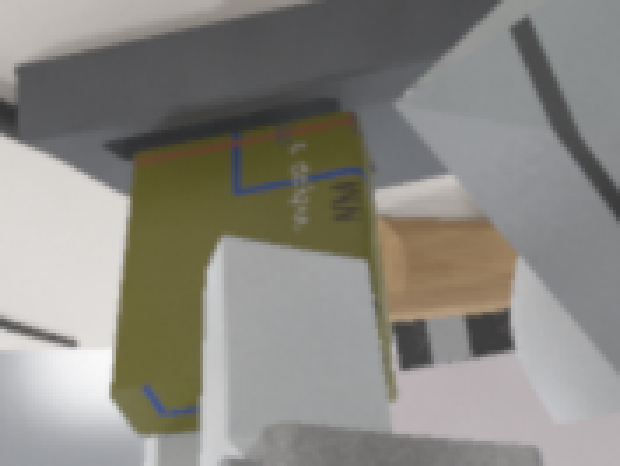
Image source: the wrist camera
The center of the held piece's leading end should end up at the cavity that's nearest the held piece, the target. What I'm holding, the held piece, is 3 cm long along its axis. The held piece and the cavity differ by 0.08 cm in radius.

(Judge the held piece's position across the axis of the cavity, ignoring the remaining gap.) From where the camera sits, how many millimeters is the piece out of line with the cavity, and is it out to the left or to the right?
2.4 mm, to the right
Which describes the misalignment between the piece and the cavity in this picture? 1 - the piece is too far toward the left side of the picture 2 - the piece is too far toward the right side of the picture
2
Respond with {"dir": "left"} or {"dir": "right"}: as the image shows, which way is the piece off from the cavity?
{"dir": "right"}
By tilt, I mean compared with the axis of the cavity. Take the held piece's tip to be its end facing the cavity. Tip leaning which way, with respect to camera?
Away from the camera.
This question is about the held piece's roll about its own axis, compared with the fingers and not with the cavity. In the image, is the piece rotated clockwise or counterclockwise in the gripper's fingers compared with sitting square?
counterclockwise
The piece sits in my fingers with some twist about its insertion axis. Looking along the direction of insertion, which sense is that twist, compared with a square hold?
Counterclockwise
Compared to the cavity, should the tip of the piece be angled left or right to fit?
Left.
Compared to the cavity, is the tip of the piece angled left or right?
Right.
